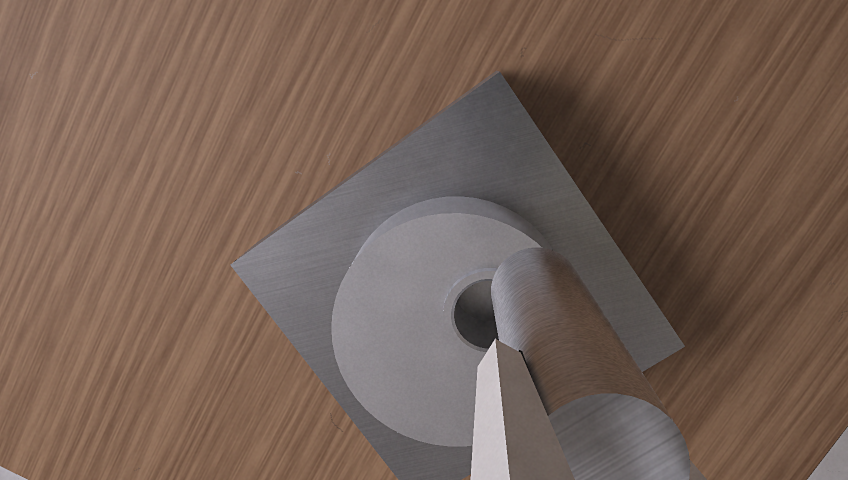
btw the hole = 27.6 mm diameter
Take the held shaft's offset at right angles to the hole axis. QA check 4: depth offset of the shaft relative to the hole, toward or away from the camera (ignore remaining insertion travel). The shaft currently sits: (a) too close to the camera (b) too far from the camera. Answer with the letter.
a
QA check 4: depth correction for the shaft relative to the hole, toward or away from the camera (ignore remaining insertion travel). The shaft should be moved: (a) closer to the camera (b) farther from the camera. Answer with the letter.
b
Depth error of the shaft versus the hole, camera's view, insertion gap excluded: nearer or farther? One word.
nearer
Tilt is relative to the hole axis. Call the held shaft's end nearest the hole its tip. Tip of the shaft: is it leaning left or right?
Left.
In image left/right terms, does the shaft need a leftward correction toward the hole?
Yes
